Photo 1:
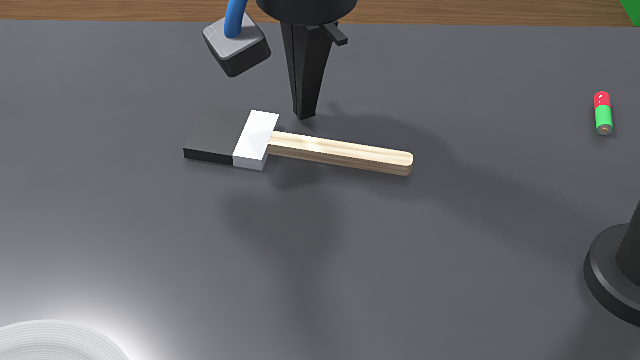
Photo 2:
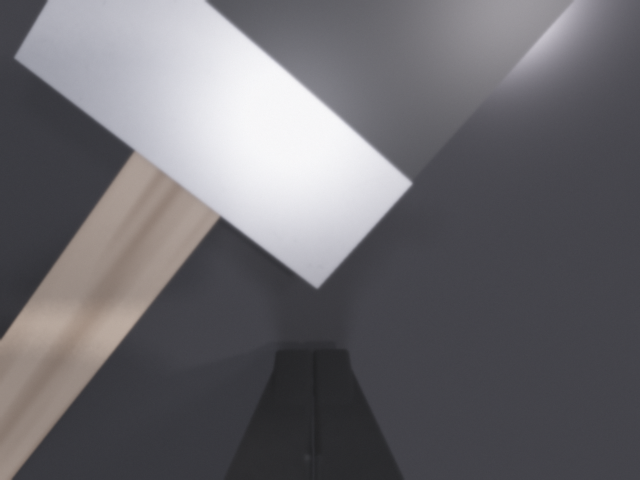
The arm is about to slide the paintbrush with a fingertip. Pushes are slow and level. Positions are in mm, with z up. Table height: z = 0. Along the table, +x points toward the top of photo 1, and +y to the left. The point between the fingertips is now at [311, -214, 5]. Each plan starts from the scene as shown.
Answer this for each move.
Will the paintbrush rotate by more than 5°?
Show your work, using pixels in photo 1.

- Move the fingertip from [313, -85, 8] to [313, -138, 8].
Center of mass: [271, 142]
Path: [166, 106] to [223, 107]
Looking along the push, its line passes 45 mm left of the center of mass.
Pushing on the left turns it clockwise.
Answer: Yes.

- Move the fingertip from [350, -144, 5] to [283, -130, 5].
Center of mass: [271, 142]
Path: [233, 86] to [212, 131]
Looking along the push, its line passes 56 mm right of the center of mass.
Pushing on the right turns it counterclockwise.
Answer: Yes.

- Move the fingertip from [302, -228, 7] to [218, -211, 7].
Center of mass: [271, 142]
Path: [319, 118] to [298, 181]
Looking along the push, its line passes 35 mm left of the center of mass.
Pushing on the left turns it clockwise.
Answer: Yes.
